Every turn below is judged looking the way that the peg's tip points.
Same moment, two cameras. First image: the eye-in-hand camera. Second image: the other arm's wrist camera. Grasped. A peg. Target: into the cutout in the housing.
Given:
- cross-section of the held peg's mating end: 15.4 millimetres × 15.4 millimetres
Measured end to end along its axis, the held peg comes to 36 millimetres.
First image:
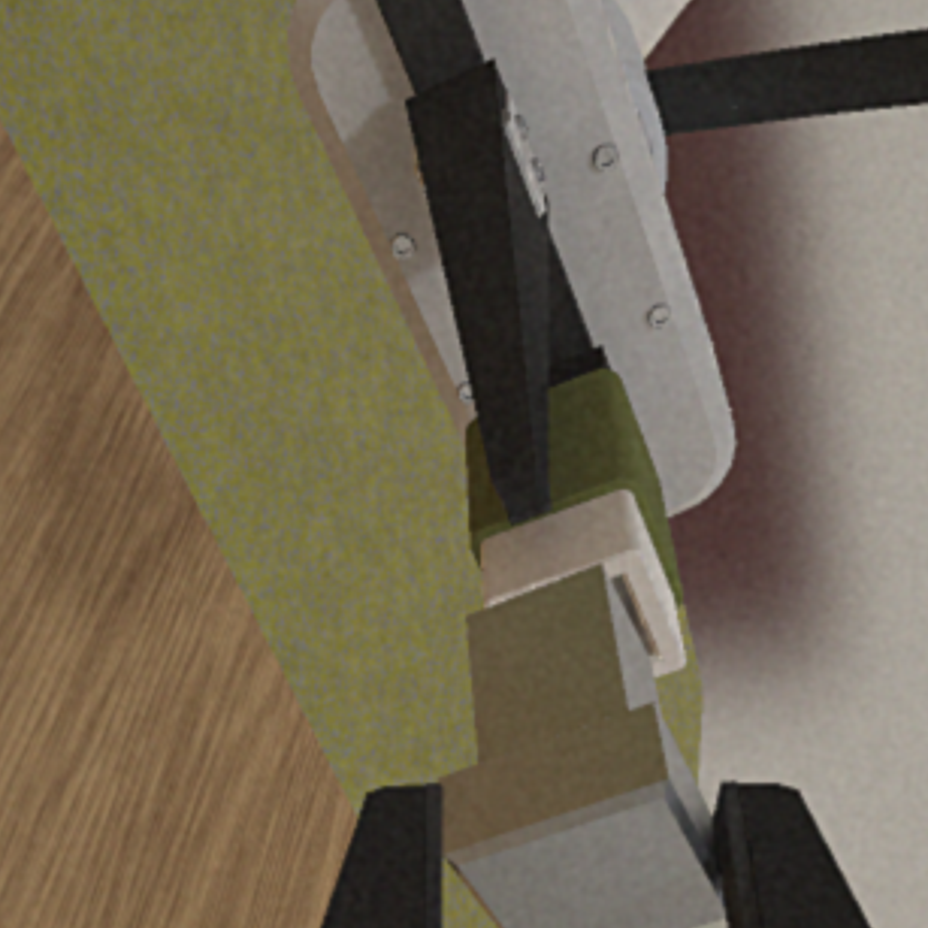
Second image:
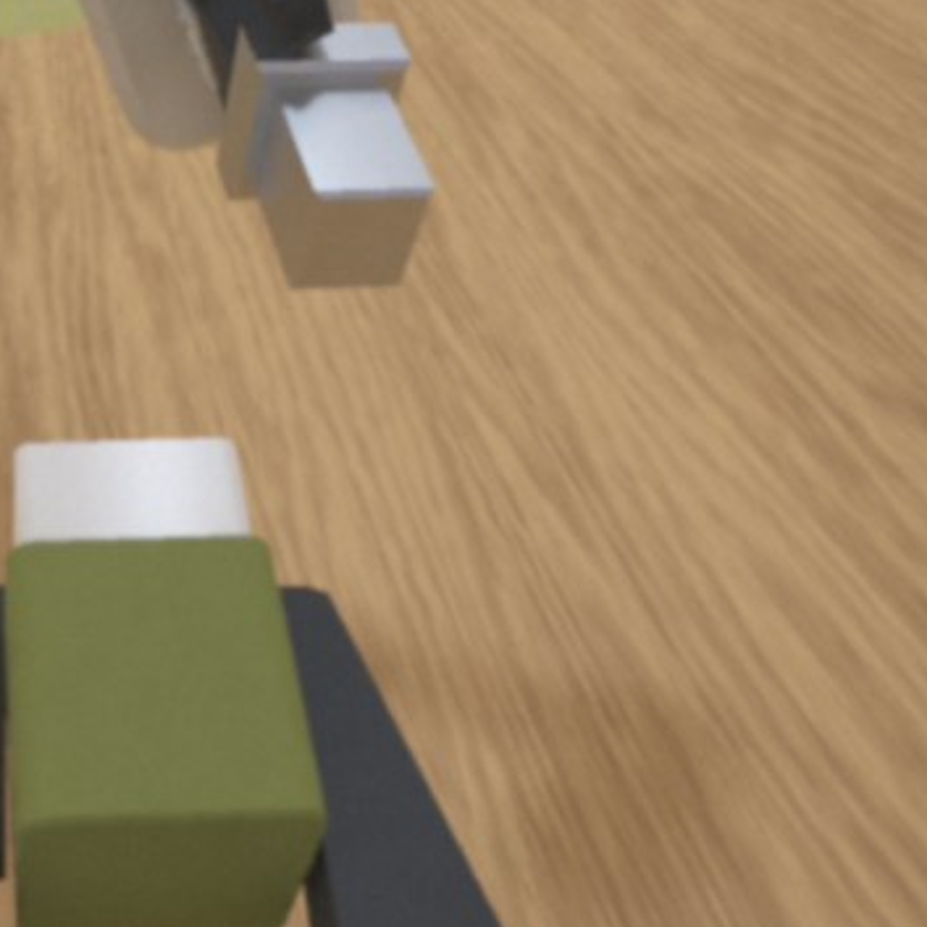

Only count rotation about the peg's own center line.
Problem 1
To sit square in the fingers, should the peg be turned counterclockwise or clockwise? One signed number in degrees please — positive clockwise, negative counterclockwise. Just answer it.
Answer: 25
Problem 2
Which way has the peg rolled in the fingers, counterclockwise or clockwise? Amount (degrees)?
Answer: Counterclockwise, 25 degrees
